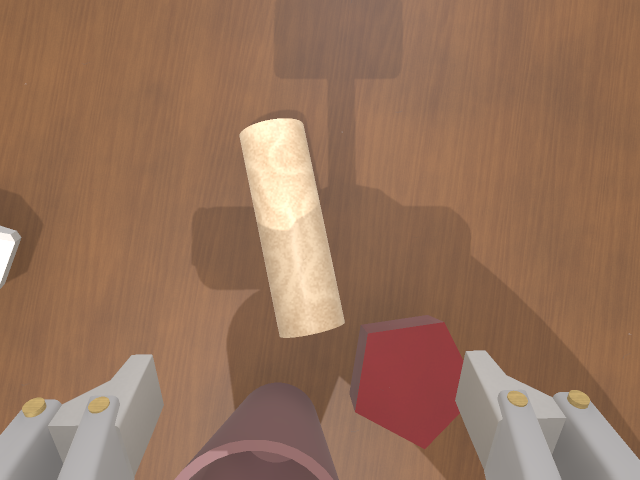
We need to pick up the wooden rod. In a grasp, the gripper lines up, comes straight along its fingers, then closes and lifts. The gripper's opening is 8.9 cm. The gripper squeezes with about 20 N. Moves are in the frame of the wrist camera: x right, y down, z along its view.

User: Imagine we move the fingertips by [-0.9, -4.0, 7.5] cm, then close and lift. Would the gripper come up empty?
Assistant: Yes
